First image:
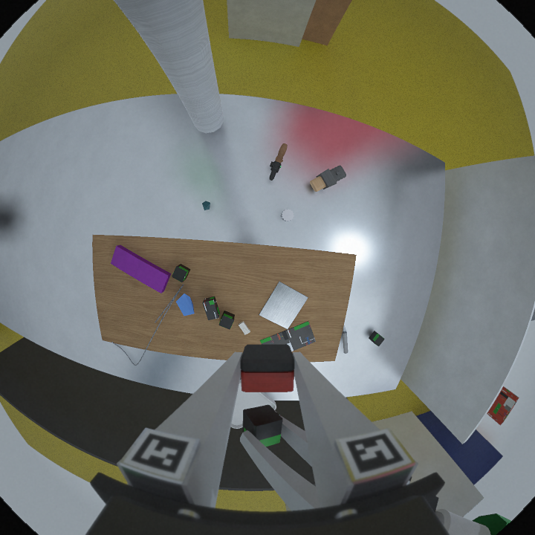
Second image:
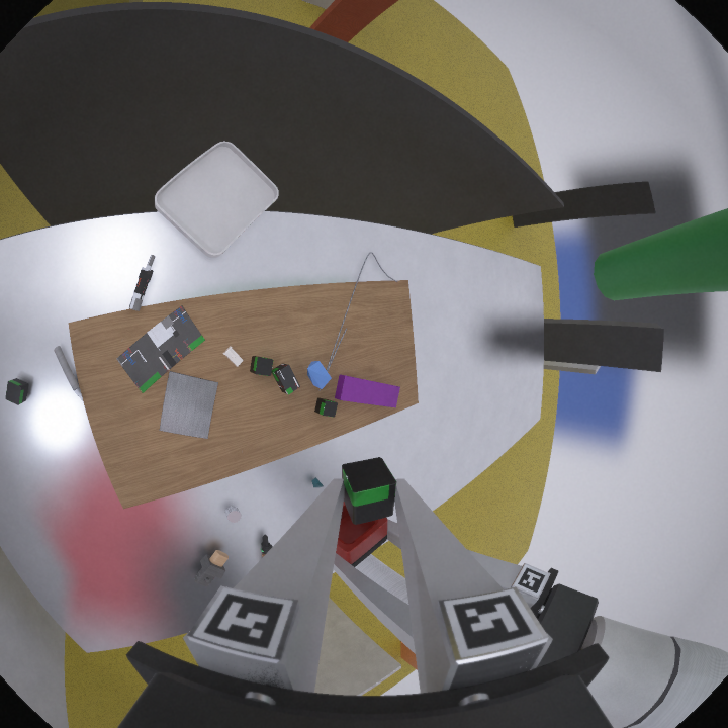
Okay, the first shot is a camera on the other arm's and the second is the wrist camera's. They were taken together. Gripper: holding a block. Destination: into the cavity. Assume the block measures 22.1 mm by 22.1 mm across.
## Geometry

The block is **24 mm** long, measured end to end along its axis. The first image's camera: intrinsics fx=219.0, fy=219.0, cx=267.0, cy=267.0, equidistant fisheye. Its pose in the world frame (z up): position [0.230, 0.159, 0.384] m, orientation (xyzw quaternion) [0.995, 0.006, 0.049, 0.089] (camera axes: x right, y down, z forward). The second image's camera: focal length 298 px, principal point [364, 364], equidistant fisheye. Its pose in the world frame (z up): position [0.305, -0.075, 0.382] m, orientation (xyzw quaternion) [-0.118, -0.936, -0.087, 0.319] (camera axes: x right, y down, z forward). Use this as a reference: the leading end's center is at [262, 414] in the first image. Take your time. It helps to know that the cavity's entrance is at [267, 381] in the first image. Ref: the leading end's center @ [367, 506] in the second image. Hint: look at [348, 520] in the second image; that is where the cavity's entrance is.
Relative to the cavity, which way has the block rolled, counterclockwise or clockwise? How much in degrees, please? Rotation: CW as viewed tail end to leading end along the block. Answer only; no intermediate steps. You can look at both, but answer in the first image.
Clockwise, 27 deg
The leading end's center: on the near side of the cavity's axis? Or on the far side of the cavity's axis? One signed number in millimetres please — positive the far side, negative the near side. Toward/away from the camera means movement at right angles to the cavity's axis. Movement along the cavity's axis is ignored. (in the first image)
-12.9
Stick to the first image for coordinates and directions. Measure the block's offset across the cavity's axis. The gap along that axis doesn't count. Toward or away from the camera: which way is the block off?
Toward the camera
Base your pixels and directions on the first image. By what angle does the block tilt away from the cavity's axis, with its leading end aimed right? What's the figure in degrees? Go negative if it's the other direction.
4
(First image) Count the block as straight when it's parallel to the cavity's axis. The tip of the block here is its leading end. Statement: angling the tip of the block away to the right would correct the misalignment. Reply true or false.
false
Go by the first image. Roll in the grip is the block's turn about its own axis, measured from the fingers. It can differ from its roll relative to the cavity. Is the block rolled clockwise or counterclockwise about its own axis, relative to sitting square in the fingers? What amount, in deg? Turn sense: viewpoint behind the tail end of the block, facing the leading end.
Counterclockwise, 19 deg
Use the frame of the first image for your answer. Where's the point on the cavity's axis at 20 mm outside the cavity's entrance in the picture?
[267, 402]
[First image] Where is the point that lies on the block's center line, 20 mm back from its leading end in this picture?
[261, 434]
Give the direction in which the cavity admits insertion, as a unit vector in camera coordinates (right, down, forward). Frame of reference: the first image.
[0.00, -1.00, 0.03]
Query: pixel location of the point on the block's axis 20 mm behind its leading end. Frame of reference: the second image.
[368, 479]
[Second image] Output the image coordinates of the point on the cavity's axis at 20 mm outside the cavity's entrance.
[346, 499]
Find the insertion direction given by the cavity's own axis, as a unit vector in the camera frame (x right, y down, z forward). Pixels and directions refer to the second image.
[0.03, 0.92, 0.40]
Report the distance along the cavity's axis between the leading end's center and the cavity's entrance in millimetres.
22.1 mm
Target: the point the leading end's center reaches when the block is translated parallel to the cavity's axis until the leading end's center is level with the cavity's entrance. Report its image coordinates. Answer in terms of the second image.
[368, 528]
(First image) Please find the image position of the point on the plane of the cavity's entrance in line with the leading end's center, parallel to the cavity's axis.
[262, 389]
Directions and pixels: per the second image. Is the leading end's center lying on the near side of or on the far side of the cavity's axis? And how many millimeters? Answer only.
Near side, 7.5 mm
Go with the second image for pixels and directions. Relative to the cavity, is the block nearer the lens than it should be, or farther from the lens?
Nearer
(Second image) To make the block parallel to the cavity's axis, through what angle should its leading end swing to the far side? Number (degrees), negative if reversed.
2
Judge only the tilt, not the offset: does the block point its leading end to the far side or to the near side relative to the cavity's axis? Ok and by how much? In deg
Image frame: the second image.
Near side, 2 deg
